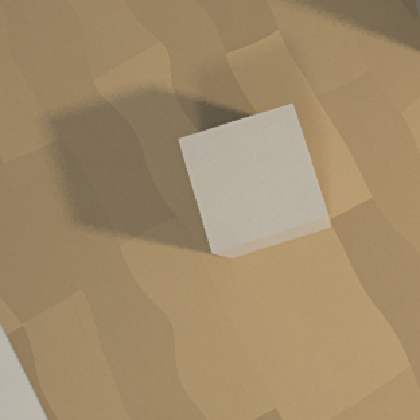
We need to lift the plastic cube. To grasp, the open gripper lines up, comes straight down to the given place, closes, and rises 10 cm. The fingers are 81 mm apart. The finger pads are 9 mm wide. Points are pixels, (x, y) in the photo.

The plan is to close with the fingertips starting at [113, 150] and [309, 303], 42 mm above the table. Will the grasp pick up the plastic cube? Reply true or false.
false
